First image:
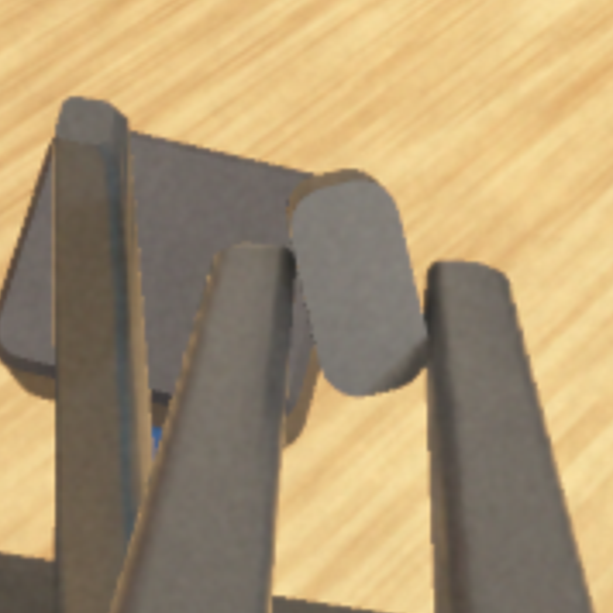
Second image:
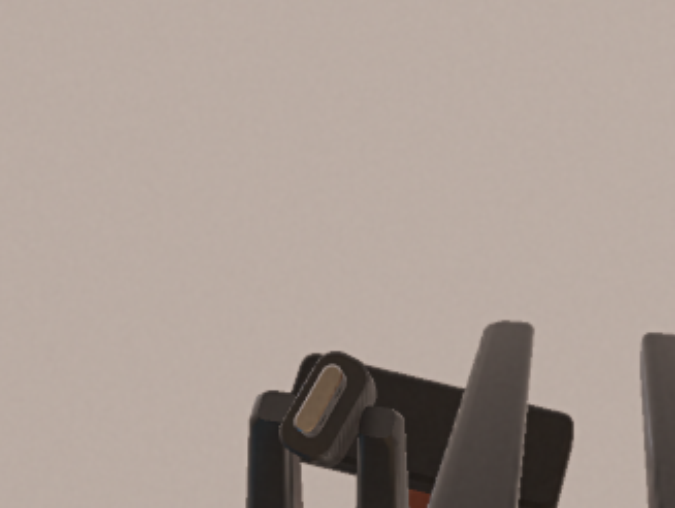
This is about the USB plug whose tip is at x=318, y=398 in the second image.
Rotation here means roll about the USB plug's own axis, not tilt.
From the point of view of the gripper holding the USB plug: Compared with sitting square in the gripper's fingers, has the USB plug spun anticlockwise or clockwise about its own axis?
anticlockwise

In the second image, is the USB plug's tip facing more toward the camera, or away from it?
toward

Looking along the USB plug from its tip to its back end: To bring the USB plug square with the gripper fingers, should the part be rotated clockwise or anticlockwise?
anticlockwise

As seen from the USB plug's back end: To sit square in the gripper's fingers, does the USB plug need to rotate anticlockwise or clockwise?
clockwise
